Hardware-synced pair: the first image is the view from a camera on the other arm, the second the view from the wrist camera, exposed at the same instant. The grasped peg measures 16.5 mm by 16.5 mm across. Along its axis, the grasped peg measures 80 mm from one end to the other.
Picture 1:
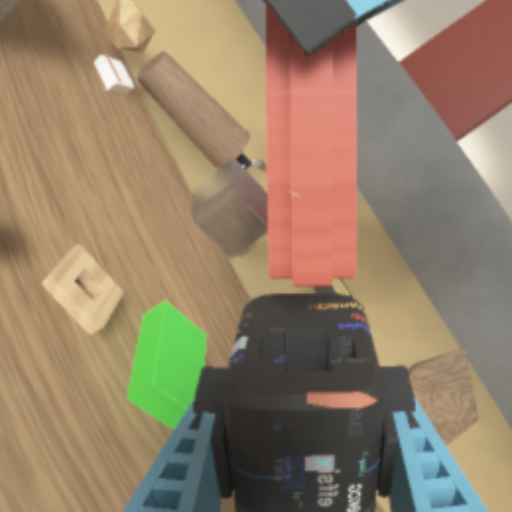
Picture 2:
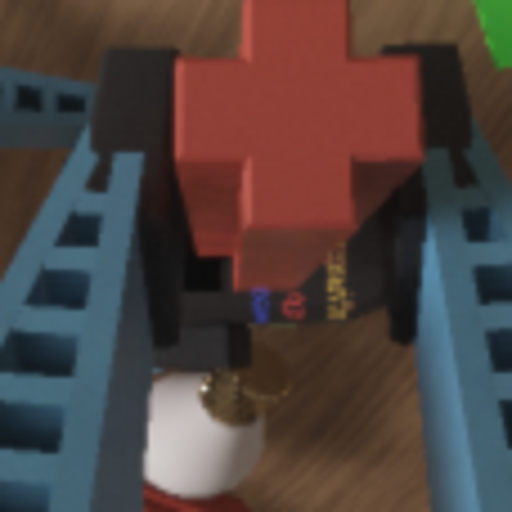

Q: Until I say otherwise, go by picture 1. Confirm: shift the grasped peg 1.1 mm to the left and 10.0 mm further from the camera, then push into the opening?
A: Not yet. That move goes the wrong way. Tilt the grasped peg's rear end 2 degrees nearer to the camera, pivoting on its tip. Shift the grasped peg 1.1 mm to the left and 10.0 mm nearer to the camera. Then guide it straight in.
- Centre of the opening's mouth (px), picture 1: (307, 347)
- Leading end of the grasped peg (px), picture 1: (312, 273)
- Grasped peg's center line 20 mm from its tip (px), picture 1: (311, 172)
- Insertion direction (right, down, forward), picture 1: [0.00, 0.99, 0.13]
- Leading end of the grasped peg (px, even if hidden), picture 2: (263, 228)
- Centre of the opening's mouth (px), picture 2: (189, 229)
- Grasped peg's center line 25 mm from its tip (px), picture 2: (270, 205)
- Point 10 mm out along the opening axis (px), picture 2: (184, 221)
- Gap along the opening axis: 11.3 mm
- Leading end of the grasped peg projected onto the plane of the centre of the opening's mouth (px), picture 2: (264, 236)
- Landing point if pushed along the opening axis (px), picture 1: (312, 324)
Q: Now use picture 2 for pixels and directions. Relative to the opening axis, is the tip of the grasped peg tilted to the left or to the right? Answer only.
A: Left
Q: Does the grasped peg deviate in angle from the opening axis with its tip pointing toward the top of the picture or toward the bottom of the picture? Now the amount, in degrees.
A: 0 degrees
